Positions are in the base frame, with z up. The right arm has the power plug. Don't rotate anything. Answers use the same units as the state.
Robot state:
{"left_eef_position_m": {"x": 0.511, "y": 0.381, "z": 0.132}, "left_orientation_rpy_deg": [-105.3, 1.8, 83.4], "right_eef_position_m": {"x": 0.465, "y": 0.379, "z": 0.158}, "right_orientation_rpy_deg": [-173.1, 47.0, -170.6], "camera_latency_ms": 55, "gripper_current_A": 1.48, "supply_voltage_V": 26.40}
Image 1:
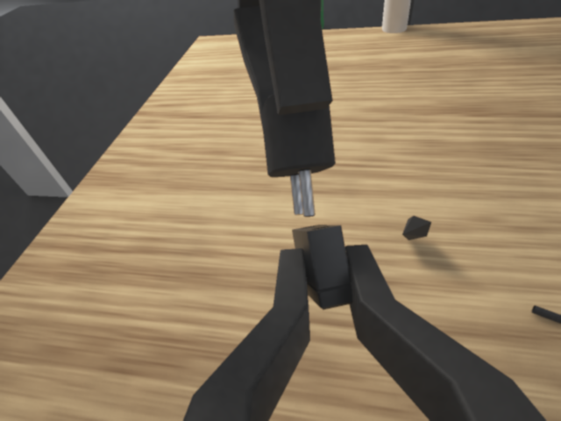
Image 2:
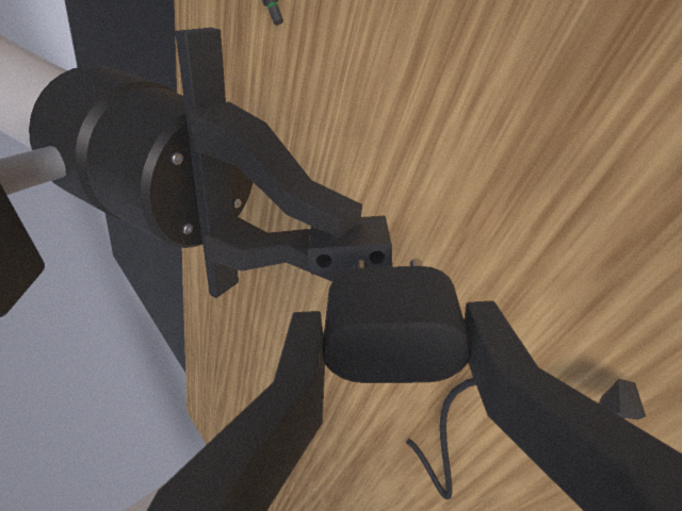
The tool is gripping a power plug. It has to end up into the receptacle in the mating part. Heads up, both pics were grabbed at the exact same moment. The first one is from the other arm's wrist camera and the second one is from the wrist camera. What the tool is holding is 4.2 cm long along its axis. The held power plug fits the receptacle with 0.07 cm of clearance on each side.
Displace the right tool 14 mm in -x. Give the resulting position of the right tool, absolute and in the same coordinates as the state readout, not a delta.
{"x": 0.451, "y": 0.379, "z": 0.158}
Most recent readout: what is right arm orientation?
[-173.1, 47.0, -170.6]
